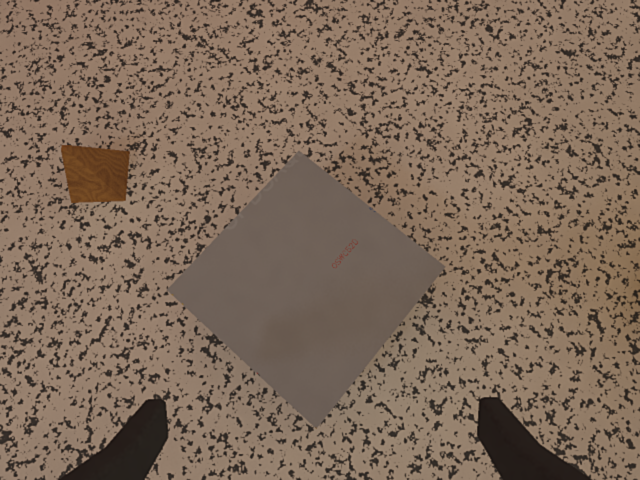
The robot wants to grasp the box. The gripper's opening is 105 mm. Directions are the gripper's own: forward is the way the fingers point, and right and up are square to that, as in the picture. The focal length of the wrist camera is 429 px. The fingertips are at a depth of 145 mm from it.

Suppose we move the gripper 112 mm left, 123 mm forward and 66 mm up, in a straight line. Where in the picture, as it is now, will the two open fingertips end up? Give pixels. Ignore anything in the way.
(44, 197) and (221, 196)

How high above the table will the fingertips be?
15 mm

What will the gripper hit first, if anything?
The box

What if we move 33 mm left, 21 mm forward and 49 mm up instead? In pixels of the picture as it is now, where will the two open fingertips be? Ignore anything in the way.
(87, 264) and (375, 262)

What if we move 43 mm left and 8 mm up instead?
(37, 399) and (350, 397)
